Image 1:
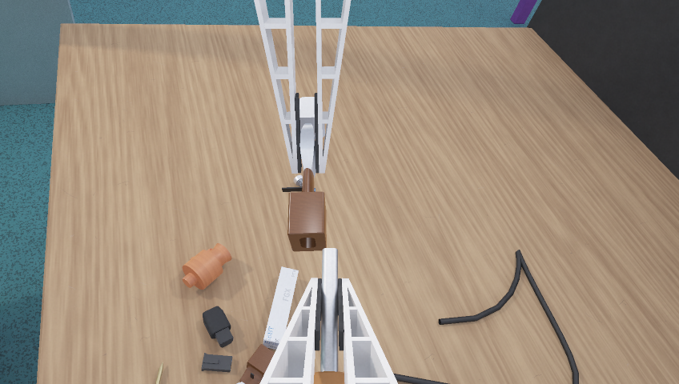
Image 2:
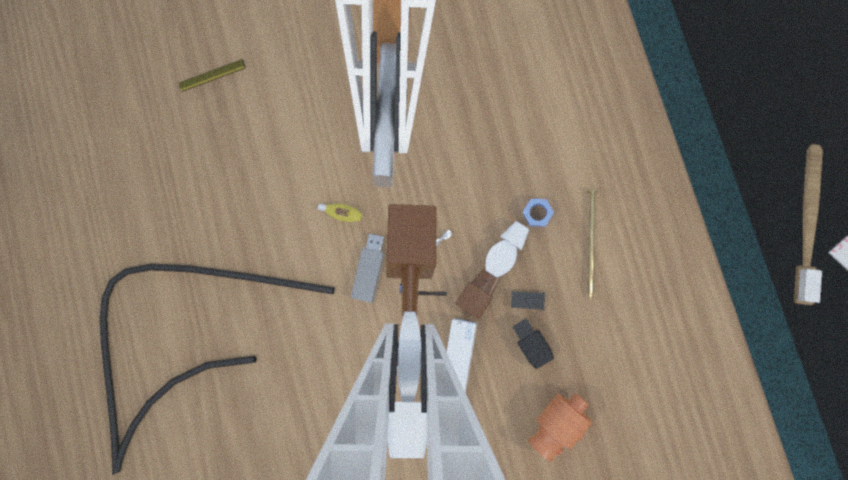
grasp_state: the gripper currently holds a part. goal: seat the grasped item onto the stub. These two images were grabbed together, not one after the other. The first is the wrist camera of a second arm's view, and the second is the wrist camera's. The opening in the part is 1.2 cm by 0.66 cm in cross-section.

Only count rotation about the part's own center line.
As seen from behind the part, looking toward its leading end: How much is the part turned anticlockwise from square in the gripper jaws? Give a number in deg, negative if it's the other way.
-2.1
